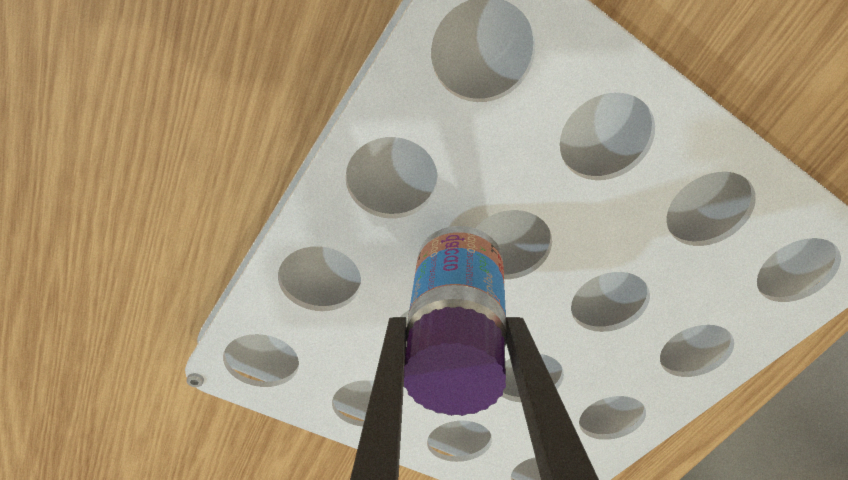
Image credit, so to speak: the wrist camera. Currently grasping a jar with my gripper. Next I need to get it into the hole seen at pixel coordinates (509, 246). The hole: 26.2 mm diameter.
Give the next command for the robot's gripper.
Tilt the jar's back end 6° right and 2° away from the camera, pivoting on its leading end. Move the jar 15.3 mm right and 6.4 mm away from the camera. Then guide it straight in.
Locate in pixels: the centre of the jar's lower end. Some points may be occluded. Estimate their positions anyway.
(460, 257)
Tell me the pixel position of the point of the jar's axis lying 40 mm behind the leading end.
(455, 356)
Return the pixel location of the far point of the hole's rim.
(515, 278)
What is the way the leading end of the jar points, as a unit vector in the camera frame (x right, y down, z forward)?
[0.08, -0.55, 0.83]
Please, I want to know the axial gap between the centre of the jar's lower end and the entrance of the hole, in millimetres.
9.4 mm
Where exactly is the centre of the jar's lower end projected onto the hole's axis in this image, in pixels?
(514, 264)
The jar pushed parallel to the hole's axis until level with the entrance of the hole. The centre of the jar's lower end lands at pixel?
(457, 239)
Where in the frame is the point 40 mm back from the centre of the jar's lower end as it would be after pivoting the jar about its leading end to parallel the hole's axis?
(474, 357)
